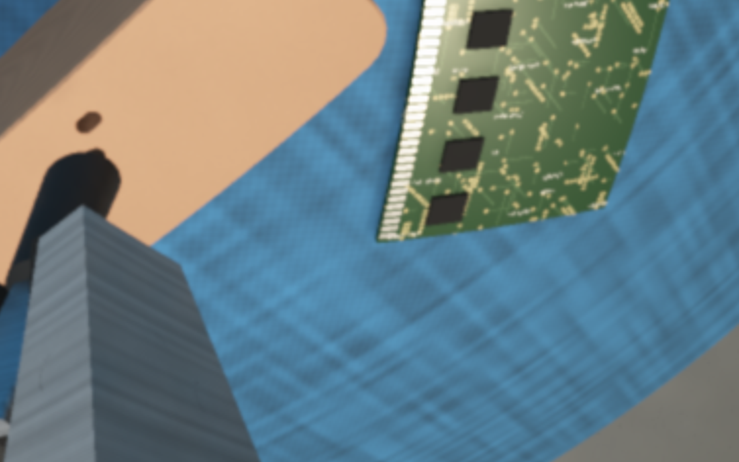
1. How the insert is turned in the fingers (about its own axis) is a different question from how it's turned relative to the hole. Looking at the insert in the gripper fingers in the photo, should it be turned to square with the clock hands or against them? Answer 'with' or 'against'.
against

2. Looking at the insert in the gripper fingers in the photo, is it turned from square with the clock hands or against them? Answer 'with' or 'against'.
with

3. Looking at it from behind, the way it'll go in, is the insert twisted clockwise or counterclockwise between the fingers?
clockwise

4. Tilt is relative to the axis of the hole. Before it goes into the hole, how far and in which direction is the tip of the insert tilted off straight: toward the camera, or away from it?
9° away from the camera

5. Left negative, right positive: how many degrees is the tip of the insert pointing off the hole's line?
9°

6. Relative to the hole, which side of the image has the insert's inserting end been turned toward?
Right

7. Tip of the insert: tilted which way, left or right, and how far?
9° to the right

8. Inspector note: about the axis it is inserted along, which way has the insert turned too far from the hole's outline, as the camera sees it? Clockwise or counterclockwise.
clockwise

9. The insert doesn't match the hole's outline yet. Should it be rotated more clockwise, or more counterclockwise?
It should be rotated more counterclockwise.

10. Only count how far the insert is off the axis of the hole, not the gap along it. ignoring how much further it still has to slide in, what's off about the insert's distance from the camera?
it's too close
